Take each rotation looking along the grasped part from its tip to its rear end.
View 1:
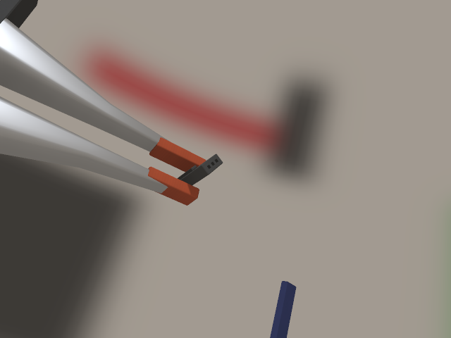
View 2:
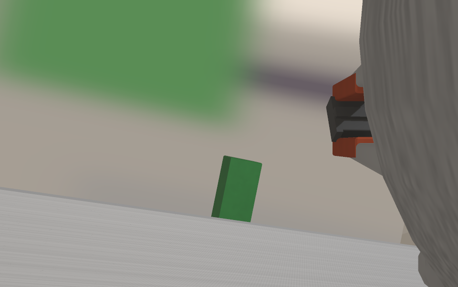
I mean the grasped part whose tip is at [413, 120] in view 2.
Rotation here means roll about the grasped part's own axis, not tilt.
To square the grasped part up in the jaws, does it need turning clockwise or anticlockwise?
anticlockwise
